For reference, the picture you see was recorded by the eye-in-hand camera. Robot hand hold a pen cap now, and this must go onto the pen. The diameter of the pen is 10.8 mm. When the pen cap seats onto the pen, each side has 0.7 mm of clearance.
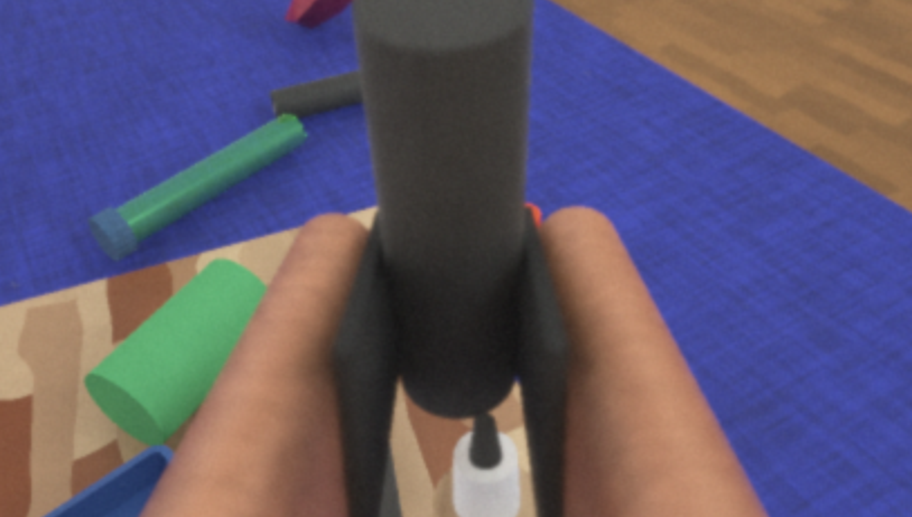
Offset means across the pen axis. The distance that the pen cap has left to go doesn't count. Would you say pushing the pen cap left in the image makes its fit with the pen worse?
Yes
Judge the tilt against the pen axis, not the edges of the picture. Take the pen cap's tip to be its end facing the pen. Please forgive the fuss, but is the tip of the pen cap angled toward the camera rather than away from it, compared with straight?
No
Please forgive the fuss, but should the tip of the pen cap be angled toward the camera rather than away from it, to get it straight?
Yes
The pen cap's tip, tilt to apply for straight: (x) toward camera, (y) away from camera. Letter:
x
